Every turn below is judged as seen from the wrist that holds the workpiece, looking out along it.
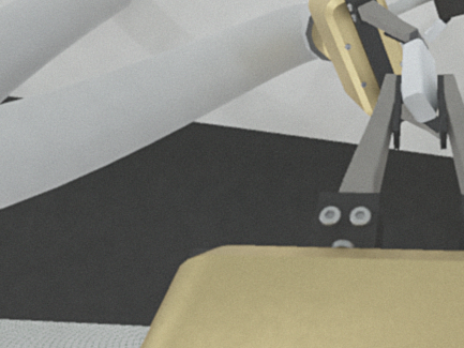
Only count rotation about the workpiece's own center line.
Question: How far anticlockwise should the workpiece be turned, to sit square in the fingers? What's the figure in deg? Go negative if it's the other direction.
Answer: -27
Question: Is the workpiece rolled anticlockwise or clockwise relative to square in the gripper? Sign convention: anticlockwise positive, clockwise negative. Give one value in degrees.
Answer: +27
